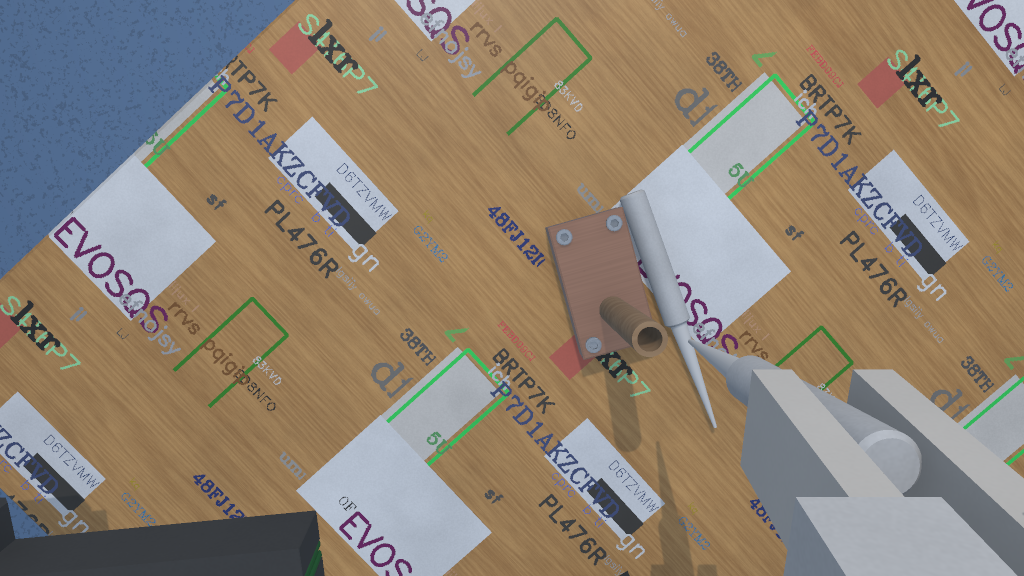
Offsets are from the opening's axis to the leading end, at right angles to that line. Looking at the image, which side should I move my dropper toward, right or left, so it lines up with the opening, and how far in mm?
Left, 12.3 mm
